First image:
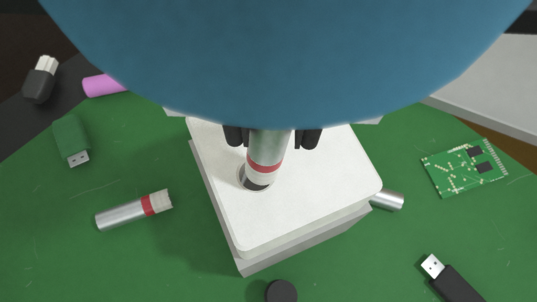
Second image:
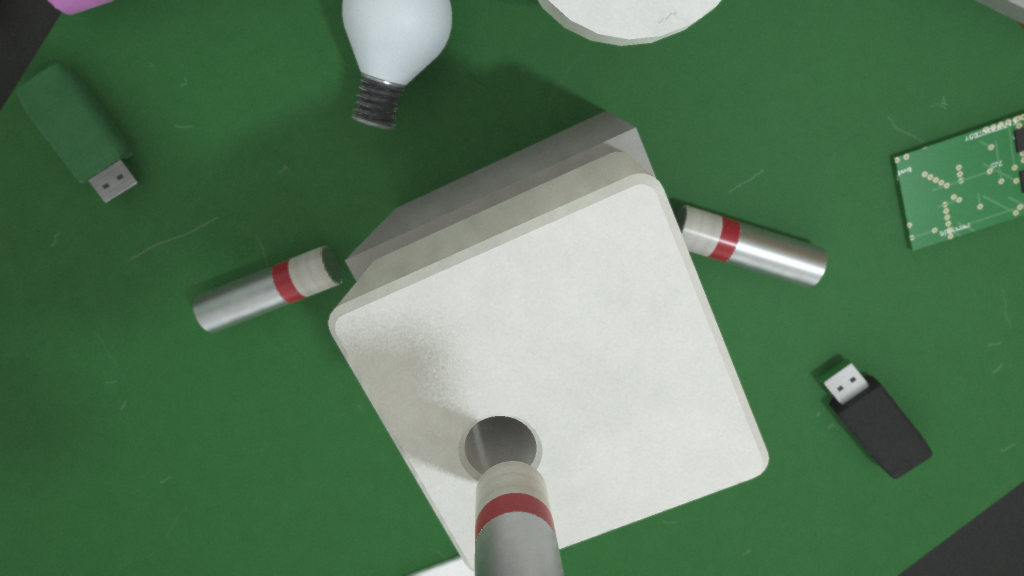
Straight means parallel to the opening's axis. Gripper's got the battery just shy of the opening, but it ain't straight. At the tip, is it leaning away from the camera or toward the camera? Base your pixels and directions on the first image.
Toward
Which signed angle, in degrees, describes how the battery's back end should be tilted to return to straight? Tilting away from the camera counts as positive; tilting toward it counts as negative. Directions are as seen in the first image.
-5.3°
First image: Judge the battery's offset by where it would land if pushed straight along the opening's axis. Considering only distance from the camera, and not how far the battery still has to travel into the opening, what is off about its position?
It is too close to the camera
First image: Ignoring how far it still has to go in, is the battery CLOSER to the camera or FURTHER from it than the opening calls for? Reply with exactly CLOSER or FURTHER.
CLOSER
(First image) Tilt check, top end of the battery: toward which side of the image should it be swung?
Left
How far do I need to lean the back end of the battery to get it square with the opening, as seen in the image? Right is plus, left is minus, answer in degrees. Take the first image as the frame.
-4.5°
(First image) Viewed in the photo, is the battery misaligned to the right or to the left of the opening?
Right
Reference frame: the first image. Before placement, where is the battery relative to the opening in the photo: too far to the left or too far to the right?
It's too far to the right.
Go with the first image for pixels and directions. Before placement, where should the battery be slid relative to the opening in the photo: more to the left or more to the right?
It should be slid more to the left.
